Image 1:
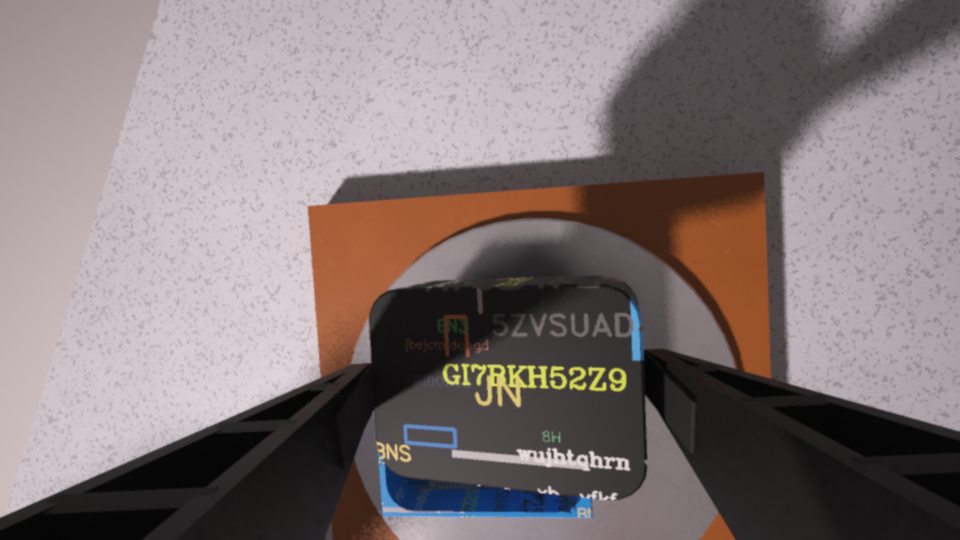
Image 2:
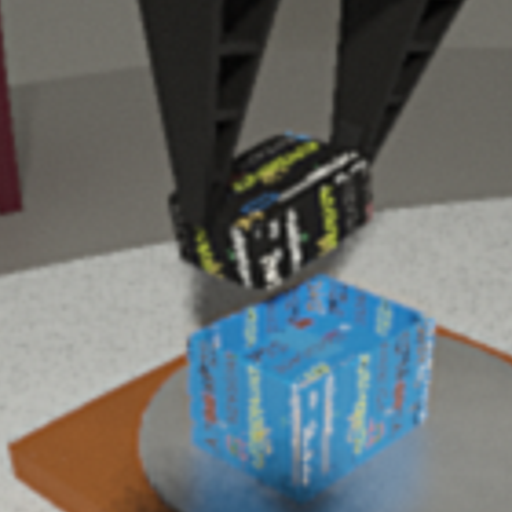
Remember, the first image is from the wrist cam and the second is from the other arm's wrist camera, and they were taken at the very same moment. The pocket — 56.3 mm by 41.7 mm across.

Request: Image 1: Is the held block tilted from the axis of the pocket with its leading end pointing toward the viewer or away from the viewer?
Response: toward
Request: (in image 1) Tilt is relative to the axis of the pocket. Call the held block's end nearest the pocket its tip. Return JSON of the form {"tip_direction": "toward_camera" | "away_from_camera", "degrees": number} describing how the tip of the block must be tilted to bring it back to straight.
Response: {"tip_direction": "away_from_camera", "degrees": 3}
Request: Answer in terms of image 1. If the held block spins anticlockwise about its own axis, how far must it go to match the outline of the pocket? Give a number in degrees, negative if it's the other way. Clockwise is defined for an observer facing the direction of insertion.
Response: 0
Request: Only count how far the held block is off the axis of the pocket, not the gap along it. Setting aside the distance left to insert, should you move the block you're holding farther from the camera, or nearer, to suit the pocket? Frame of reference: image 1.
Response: Farther
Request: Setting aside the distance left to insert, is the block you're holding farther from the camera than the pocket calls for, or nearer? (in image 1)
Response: Nearer
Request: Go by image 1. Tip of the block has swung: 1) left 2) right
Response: 2
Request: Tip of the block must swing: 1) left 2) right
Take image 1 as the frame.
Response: 1
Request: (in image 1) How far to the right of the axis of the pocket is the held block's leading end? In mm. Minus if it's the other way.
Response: 5.5
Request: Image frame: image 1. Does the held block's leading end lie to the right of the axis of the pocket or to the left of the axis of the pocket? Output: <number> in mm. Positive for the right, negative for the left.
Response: 5.5
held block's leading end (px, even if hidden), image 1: (519, 361)
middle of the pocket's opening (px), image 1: (480, 439)
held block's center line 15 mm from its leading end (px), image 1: (503, 380)
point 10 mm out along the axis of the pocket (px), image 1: (475, 455)
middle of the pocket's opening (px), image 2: (313, 324)
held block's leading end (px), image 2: (278, 235)
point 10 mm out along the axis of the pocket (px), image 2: (314, 294)
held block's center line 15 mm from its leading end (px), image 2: (271, 192)
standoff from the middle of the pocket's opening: 17.6 mm
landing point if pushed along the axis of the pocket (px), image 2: (278, 286)
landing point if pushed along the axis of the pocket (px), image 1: (521, 345)
